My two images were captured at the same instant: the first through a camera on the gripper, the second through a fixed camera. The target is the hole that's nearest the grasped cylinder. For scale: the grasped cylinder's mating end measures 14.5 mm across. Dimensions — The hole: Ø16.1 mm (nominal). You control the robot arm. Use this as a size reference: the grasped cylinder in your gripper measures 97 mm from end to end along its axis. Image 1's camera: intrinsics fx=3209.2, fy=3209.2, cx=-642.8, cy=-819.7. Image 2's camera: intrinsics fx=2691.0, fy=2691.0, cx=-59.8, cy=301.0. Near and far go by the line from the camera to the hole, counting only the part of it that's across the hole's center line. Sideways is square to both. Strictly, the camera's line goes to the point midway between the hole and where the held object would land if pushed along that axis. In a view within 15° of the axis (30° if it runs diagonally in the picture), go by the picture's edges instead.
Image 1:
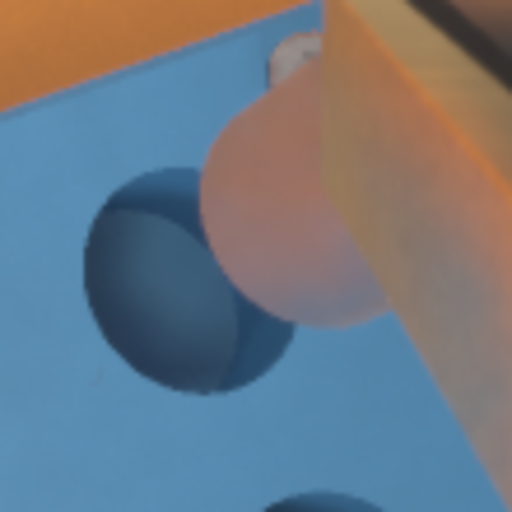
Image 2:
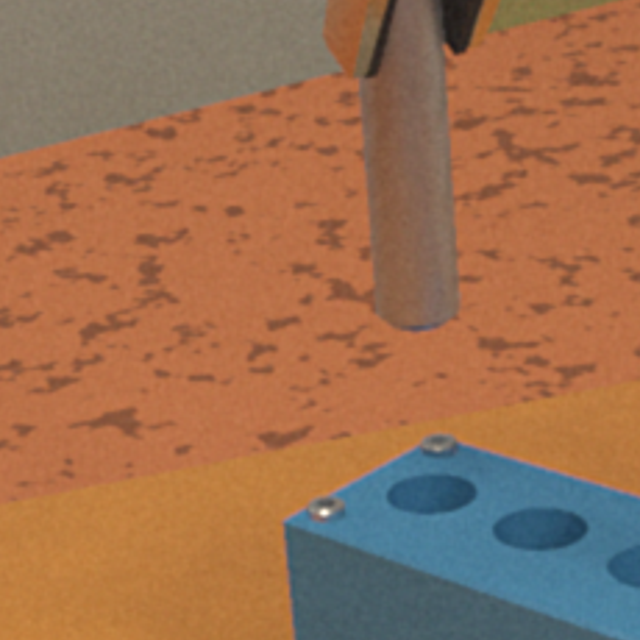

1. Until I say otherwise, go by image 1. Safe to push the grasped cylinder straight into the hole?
Yes. It's lined up and straight, so guide it straight in.
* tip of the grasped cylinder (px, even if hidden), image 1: x=305, y=214
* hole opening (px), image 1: x=191, y=279
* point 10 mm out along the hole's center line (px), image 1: x=223, y=259
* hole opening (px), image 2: x=431, y=493
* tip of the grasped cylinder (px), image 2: x=418, y=320
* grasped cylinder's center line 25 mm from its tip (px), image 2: x=409, y=184
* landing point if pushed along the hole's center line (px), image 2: x=431, y=495
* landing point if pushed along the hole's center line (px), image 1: x=188, y=286
